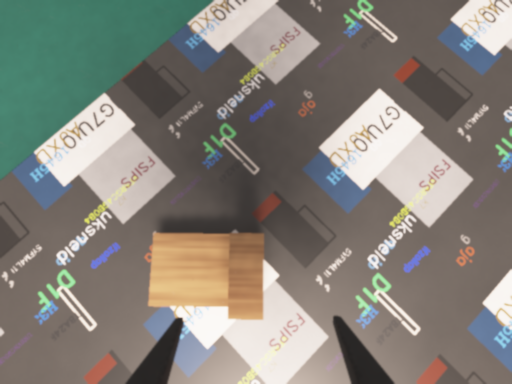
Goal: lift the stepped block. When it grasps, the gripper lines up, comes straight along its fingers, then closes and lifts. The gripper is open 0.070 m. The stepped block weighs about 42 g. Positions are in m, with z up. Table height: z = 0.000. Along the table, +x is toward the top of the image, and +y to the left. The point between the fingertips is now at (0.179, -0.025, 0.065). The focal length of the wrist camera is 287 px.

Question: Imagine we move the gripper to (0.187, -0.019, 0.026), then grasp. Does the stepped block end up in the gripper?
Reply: Yes

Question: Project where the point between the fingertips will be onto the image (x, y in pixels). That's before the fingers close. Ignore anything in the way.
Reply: (248, 289)

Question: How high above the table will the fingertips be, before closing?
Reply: 0.026 m

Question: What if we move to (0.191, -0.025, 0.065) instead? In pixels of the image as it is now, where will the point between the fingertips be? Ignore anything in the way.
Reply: (258, 292)

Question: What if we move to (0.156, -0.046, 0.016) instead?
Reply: (291, 337)
